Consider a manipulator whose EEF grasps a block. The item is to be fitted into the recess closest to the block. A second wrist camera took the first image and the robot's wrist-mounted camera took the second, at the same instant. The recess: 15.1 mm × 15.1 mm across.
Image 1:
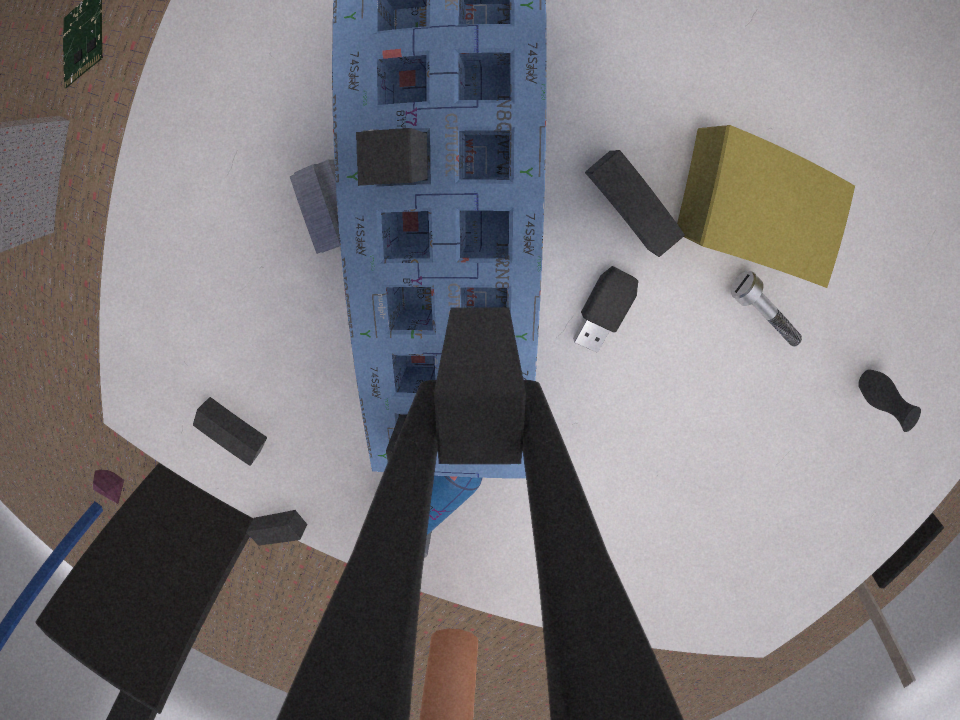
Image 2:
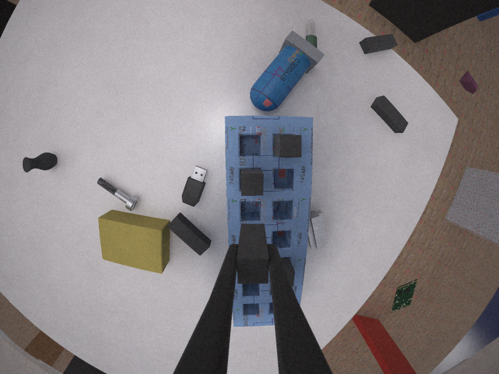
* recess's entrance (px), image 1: [483, 311]
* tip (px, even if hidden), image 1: [479, 333]
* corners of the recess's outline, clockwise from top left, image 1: [460, 288], [507, 289], [506, 333], [461, 332]
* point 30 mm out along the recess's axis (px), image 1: [478, 350]
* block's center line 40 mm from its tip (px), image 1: [479, 422]
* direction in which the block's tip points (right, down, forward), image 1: [0.00, -0.43, 0.90]
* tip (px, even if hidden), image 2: [252, 233]
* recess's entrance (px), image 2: [250, 211]
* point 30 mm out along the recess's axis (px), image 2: [253, 226]
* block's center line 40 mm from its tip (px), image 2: [252, 268]
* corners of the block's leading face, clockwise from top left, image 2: [241, 224], [263, 224], [263, 243], [242, 243]
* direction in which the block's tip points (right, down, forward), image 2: [0.01, -0.21, 0.98]
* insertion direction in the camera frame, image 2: [-0.04, -0.20, 0.98]
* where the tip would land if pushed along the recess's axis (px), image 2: [250, 217]
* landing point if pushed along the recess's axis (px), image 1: [485, 296]
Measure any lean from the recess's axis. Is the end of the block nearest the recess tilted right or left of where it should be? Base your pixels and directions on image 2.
right
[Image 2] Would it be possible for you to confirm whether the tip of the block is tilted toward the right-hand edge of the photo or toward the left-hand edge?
It is tilted toward the right-hand edge.
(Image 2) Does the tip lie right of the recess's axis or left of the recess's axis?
left
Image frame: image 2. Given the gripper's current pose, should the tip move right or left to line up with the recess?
right
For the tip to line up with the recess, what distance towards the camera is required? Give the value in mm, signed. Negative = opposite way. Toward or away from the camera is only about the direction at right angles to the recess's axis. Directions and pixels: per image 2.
4.8
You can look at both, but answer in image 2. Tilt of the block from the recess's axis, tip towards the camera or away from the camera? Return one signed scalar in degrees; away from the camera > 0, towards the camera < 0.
-0.4
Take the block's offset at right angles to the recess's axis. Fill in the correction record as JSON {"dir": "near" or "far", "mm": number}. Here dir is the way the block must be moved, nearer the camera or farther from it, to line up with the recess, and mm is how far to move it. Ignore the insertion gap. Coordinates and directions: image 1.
{"dir": "far", "mm": 4.9}
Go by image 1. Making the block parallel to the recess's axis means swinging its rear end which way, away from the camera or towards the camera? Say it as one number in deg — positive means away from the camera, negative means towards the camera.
1.2
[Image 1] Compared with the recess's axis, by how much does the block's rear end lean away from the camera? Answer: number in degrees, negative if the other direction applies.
-1.2
